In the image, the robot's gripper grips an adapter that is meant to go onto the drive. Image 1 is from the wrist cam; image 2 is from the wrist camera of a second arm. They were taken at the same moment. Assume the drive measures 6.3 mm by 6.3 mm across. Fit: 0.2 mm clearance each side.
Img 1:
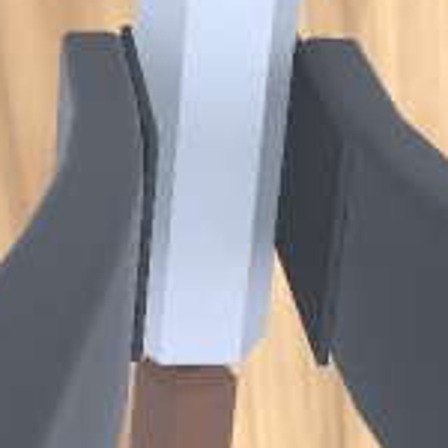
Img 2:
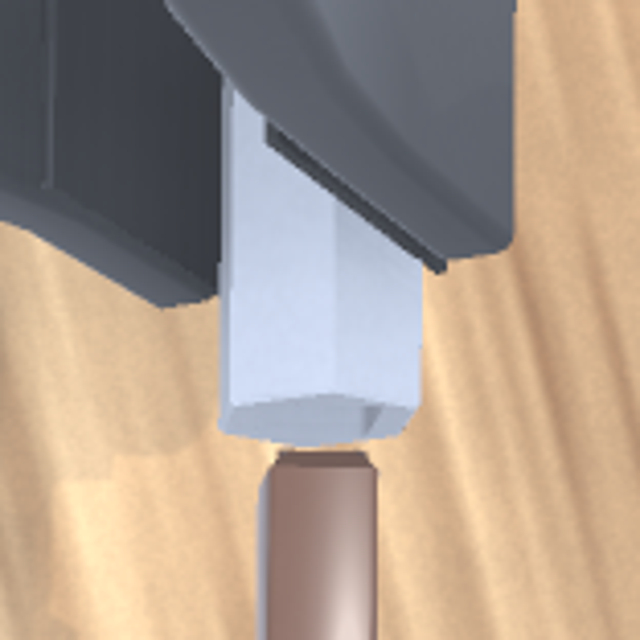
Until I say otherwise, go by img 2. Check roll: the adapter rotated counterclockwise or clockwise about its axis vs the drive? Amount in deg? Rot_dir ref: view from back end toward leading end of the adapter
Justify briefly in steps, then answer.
Across its leading end, its midline runs from x=223, y=419 to x=411, y=422
Matched to the drive, that would run from x=223, y=419 to x=411, y=422
So it's rolled about 0°
=> 0°
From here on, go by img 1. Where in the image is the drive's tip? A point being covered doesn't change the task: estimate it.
x=187, y=358
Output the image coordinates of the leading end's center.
x=189, y=334
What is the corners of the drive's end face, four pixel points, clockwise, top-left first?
x=143, y=352, x=193, y=338, x=232, y=364, x=182, y=379
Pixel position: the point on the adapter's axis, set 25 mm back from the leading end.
x=213, y=48
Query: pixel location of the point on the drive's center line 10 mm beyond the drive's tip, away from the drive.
x=197, y=249
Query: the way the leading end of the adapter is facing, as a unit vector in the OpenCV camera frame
[-0.03, 0.92, 0.39]
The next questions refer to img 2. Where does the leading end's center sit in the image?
x=317, y=421
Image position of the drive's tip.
x=317, y=458
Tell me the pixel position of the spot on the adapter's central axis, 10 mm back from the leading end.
x=319, y=252
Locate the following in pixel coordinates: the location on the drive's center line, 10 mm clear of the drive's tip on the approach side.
x=318, y=289
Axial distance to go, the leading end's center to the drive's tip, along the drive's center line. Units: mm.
2.2 mm
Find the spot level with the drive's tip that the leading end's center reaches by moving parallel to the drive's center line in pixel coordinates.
x=317, y=458
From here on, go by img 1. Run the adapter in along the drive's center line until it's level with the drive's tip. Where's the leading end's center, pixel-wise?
x=187, y=358
